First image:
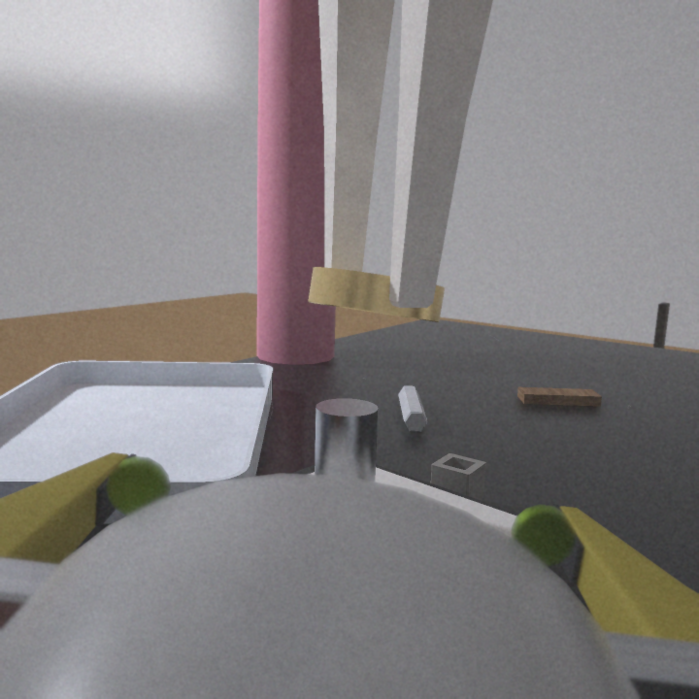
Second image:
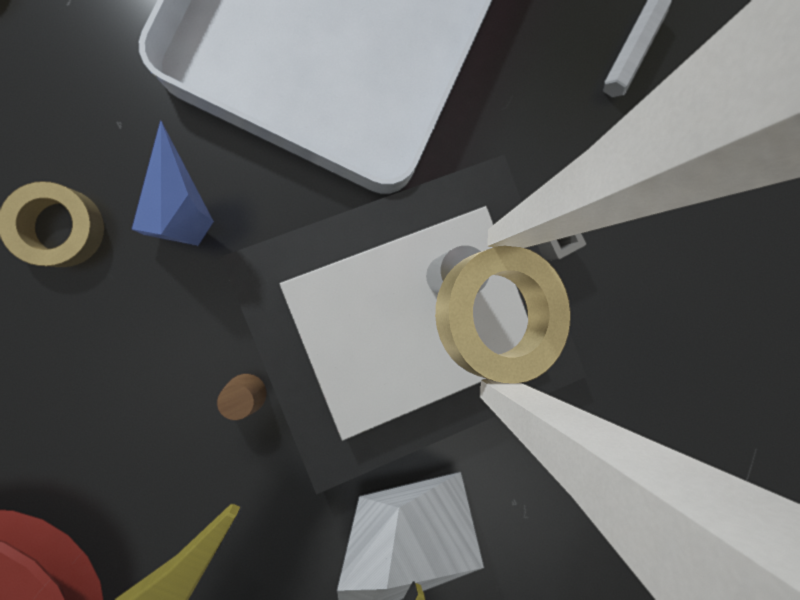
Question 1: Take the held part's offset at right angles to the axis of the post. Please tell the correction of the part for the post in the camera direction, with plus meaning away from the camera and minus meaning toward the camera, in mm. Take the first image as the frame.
+15.4 mm
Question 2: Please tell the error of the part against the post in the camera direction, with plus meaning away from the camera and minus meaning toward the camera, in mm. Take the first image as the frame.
-15.4 mm
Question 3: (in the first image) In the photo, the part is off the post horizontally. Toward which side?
The right side
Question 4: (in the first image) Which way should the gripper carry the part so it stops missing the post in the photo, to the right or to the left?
It should carry it to the left.
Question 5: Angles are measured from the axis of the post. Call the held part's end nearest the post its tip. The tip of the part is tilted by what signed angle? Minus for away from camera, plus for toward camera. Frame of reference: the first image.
+8°
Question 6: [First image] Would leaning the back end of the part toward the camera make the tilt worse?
No
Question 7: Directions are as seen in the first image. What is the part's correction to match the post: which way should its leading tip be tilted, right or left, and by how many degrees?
Right, 7 degrees
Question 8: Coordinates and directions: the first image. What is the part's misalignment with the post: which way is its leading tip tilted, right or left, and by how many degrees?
Left, 7 degrees
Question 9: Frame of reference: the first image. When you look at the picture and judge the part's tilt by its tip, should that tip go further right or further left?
The tip should go further right.
